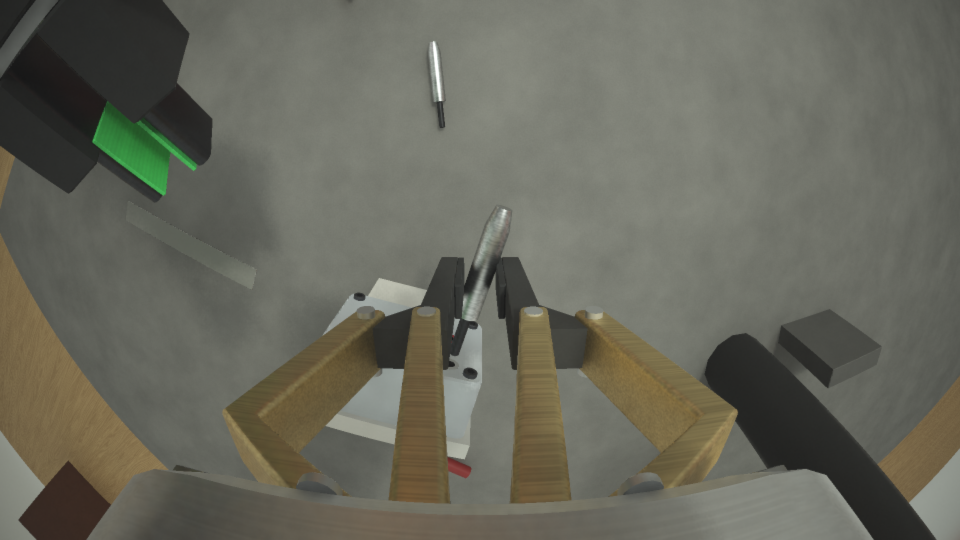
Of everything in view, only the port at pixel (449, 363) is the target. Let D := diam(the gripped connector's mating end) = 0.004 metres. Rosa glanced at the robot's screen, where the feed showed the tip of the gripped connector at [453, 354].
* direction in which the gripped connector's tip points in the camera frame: [-0.31, 0.89, 0.35]
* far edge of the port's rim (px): [450, 361]
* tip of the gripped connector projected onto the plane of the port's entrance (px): [446, 377]
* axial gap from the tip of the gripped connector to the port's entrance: 0.0114 m
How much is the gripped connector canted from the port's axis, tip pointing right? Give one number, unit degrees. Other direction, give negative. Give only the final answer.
-3
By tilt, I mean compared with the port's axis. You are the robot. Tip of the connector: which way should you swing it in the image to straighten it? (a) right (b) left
a
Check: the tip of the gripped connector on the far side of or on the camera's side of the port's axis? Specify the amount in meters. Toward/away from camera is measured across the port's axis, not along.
0.0098 m to the camera's side
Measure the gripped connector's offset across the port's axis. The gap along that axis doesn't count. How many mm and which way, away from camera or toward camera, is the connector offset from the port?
9.8 mm toward the camera.
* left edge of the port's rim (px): [444, 362]
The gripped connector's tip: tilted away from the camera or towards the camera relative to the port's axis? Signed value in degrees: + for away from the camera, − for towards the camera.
+1
